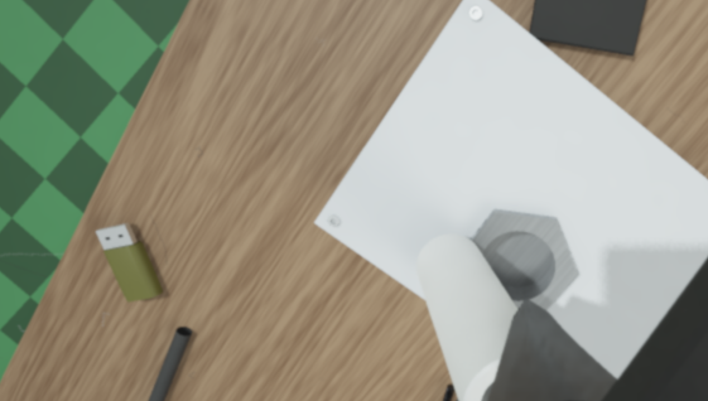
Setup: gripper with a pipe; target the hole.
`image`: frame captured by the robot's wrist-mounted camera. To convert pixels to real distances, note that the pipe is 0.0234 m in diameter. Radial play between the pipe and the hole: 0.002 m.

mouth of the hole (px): (517, 266)
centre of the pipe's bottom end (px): (449, 264)
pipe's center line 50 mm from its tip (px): (484, 338)
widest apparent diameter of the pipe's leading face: 66 px
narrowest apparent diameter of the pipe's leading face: 59 px
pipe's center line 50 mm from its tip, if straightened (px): (424, 333)
